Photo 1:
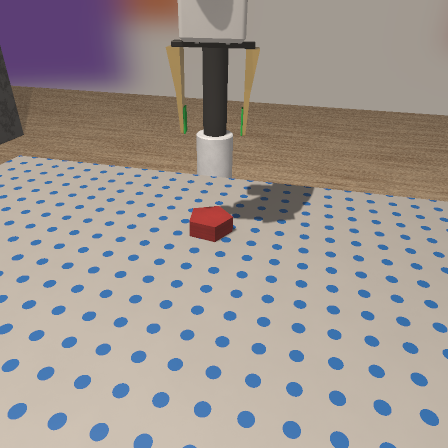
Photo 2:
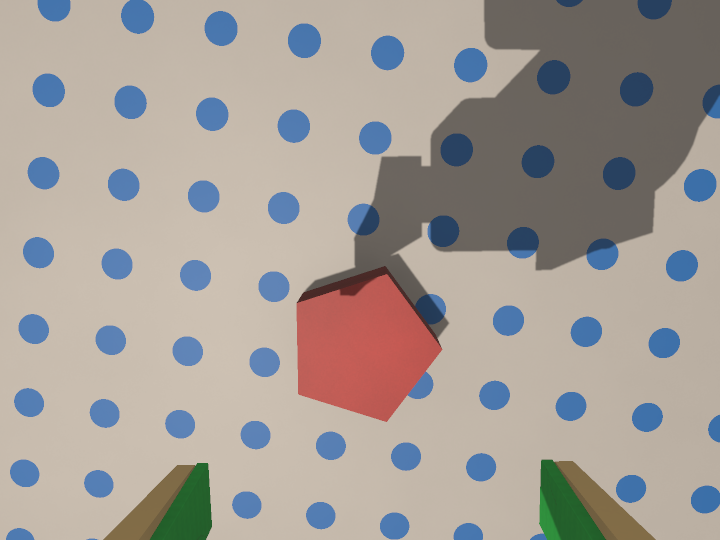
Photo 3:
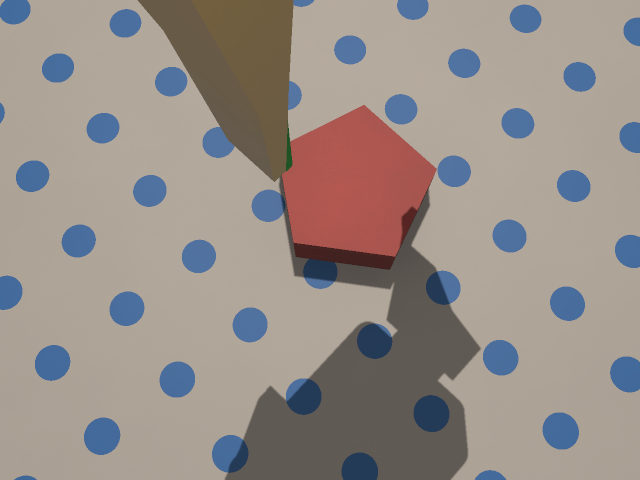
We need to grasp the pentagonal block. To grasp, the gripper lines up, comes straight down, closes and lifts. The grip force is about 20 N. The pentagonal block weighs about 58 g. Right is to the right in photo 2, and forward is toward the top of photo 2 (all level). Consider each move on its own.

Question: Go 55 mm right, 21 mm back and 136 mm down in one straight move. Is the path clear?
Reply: No

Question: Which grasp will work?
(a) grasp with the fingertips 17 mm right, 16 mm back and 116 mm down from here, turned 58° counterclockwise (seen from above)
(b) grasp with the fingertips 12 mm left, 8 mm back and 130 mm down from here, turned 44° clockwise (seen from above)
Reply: (b)

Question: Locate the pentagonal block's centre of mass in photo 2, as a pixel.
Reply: (362, 341)

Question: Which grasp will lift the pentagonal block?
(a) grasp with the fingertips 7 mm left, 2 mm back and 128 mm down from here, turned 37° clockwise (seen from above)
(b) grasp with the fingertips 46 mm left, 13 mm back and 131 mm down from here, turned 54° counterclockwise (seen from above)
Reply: (a)

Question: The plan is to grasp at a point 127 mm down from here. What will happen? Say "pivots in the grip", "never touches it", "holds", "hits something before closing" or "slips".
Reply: holds

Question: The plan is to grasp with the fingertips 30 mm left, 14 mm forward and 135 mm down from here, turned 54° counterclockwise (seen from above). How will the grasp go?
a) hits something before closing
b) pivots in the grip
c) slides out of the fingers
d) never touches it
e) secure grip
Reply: c
